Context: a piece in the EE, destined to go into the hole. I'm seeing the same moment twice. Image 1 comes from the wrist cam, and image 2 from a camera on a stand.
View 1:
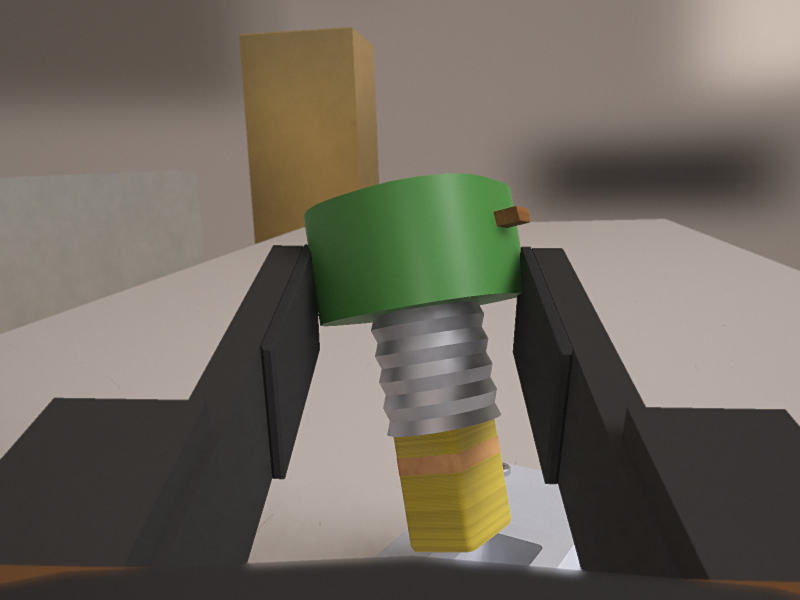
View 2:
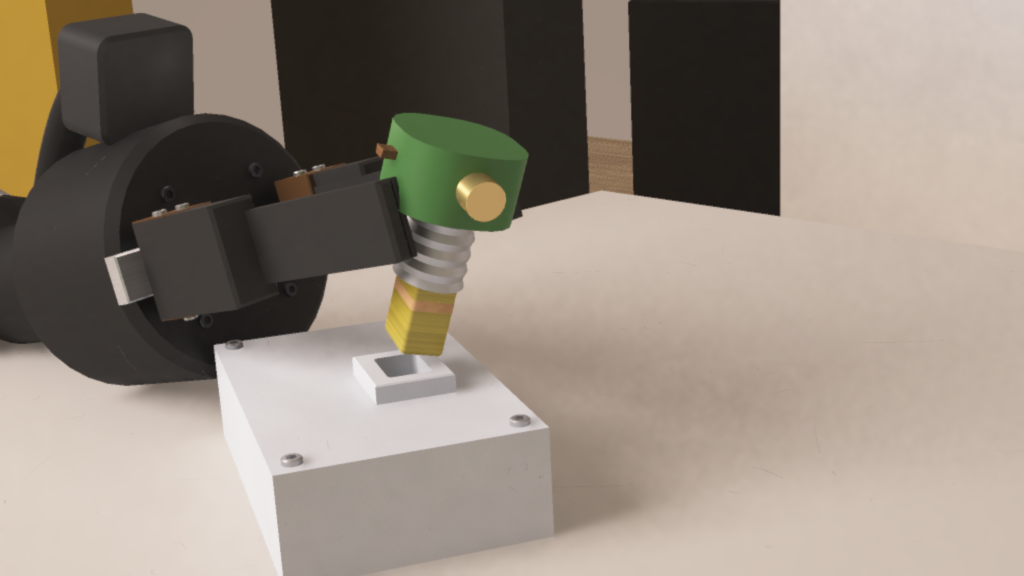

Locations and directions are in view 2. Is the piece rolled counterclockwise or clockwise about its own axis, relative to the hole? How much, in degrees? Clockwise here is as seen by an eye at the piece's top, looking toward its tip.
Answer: Counterclockwise, 3 deg

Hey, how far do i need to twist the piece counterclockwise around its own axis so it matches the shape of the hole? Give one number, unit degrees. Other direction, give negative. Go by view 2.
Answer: -3

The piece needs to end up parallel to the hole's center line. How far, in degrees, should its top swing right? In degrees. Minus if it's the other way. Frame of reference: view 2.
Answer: -16

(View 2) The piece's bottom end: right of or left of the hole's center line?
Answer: Right

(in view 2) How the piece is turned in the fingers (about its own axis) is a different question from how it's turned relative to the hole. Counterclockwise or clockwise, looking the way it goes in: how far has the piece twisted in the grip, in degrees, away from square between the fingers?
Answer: clockwise, 30 degrees

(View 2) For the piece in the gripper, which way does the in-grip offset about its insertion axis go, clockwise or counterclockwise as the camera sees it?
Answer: clockwise

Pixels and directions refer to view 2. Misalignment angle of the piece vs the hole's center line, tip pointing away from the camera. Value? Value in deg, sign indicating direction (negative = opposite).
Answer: 6

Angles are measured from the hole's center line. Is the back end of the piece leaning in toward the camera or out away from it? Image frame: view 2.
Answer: toward

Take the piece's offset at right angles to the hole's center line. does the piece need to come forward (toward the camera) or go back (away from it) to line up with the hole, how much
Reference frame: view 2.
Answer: forward, 3.9 mm

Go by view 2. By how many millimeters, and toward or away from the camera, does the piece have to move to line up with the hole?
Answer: 3.9 mm toward the camera.

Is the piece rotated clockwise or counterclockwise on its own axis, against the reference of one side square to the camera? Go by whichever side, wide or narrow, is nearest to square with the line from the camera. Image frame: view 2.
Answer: Counterclockwise
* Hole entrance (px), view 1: (492, 560)
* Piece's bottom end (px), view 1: (463, 536)
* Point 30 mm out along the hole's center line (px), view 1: (490, 395)
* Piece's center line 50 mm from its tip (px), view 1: (416, 251)
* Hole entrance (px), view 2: (402, 364)
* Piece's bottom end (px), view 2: (412, 342)
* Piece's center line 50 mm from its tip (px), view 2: (453, 167)
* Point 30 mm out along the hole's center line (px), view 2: (394, 256)
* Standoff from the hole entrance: 5.0 mm
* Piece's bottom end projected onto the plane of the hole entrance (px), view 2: (414, 359)
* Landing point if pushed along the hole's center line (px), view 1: (464, 562)
